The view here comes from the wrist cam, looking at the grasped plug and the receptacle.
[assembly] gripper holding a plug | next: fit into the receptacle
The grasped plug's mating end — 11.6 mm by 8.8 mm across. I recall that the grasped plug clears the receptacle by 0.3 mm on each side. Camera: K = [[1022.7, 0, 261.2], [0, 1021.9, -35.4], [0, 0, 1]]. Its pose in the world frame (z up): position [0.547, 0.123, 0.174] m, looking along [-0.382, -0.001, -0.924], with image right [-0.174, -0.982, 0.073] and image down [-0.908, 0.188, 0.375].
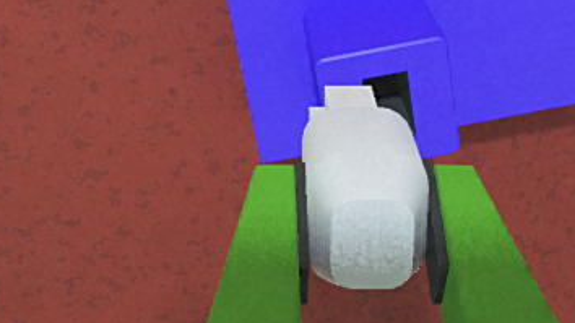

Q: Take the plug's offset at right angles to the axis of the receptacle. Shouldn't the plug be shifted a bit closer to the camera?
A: No
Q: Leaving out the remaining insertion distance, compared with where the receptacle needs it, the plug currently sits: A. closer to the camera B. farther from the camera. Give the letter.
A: A
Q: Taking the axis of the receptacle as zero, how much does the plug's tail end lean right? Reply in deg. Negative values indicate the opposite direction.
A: -1.4
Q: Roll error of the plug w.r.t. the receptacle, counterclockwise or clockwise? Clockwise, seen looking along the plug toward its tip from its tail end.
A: Clockwise
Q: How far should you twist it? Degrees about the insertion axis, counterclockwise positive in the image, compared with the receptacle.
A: +10.3
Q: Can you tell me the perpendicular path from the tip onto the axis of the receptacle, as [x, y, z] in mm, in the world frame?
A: [-5.3, -7.6, 0.0]
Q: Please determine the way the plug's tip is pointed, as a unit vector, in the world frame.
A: [-0.15, -0.05, -0.99]
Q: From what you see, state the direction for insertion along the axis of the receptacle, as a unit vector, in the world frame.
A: [0.00, 0.00, -1.00]
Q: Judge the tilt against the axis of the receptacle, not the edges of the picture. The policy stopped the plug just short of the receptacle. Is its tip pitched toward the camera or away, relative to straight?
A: Its tip is pitched away from the camera.
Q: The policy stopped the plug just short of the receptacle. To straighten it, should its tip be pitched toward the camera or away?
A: Its tip should be pitched toward the camera.
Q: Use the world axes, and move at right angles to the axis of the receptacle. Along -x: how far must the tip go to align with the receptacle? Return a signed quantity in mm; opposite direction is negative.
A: 5.3
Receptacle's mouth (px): (389, 108)
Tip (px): (346, 122)
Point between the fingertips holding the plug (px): (362, 180)
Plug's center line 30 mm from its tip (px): (367, 222)
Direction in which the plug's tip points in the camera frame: [0.00, -0.24, 0.97]
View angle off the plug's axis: 23.2 degrees
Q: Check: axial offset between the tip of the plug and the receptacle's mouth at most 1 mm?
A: No
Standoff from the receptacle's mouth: 10.3 mm
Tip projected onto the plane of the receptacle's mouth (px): (337, 88)
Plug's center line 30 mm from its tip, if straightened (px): (384, 252)
